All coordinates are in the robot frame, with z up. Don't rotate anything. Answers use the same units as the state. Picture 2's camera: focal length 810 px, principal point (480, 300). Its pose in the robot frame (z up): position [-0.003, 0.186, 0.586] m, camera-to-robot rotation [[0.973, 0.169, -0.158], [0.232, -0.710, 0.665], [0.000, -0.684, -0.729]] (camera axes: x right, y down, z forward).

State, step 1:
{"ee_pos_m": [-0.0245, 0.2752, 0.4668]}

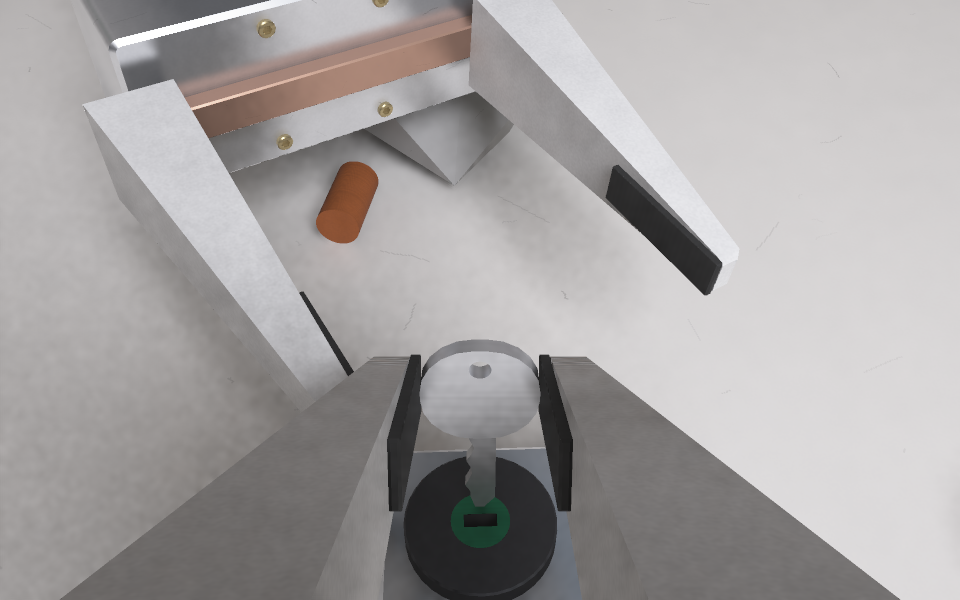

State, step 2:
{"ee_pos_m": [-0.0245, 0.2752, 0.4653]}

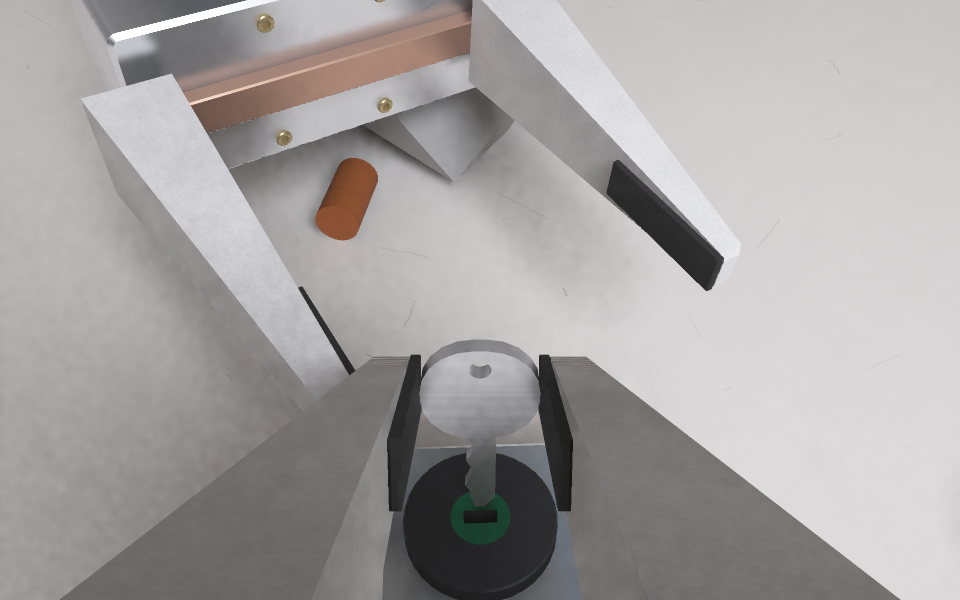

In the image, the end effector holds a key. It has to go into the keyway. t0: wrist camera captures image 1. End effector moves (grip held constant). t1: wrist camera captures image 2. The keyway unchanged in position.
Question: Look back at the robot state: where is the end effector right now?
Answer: [-0.0245, 0.2752, 0.4653]
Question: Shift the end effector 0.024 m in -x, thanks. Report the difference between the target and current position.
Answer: [-0.0240, 0.0000, 0.0000]
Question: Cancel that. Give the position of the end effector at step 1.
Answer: [-0.0245, 0.2752, 0.4668]
